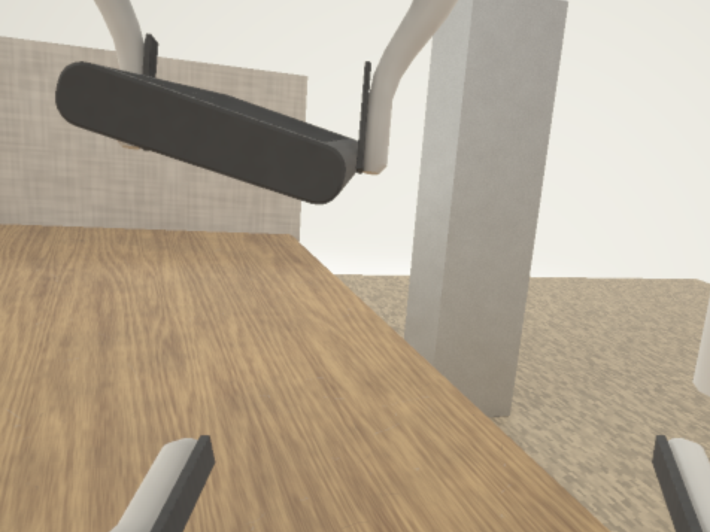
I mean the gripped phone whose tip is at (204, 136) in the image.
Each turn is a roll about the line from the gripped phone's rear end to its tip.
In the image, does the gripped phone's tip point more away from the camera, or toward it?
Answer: Toward
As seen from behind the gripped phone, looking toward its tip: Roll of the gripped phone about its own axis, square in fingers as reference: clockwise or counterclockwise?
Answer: Counterclockwise
